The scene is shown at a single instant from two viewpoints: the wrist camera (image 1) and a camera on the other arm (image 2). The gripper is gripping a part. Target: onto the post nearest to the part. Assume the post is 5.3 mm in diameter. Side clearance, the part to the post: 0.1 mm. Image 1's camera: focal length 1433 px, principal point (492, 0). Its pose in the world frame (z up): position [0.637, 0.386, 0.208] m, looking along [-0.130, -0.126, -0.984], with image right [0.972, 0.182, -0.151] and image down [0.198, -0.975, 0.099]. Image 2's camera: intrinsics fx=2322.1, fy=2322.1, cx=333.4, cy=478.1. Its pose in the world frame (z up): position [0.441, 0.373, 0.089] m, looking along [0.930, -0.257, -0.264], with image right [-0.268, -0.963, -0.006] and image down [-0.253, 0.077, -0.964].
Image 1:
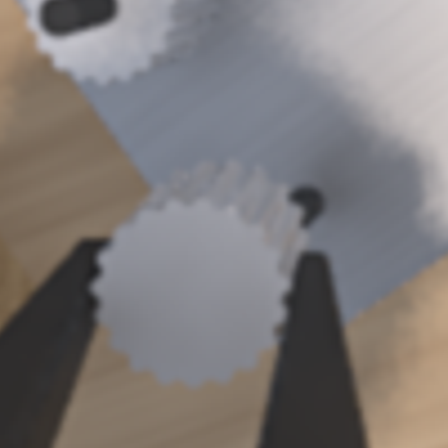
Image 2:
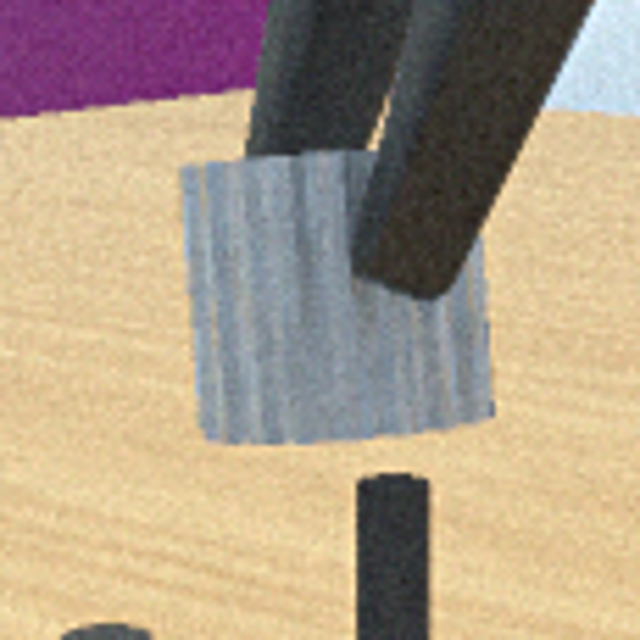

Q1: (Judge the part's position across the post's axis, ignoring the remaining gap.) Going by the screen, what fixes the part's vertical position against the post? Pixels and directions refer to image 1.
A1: Bring it lower

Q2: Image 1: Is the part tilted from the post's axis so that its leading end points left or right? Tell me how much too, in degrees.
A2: 9° left

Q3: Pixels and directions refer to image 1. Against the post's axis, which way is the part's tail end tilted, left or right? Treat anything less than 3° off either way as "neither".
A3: Right
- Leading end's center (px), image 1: (222, 245)
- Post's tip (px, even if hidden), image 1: (236, 264)
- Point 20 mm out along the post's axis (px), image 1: (174, 317)
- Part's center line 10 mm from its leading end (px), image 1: (206, 269)
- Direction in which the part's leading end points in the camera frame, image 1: [-0.01, -0.10, 0.99]
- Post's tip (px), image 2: (393, 483)
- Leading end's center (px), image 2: (347, 426)
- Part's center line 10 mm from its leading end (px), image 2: (336, 280)
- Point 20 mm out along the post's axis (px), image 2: (393, 198)
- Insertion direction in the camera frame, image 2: [0.01, 0.96, 0.26]
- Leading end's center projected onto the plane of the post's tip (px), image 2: (347, 489)
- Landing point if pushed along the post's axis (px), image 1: (235, 235)
